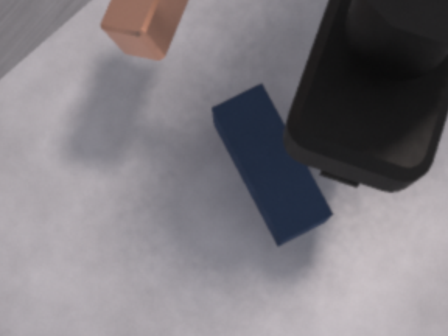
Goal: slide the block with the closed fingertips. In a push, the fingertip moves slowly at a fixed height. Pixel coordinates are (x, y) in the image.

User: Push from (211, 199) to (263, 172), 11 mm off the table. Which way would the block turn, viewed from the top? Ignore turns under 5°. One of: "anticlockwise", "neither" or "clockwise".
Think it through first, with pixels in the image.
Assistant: In the image, it goes mostly right.
The center of mass is at (270, 167).
The push's line passes through the center of mass.
Pushing right, through the center of mass, slides it with almost no turn.
Answer: neither
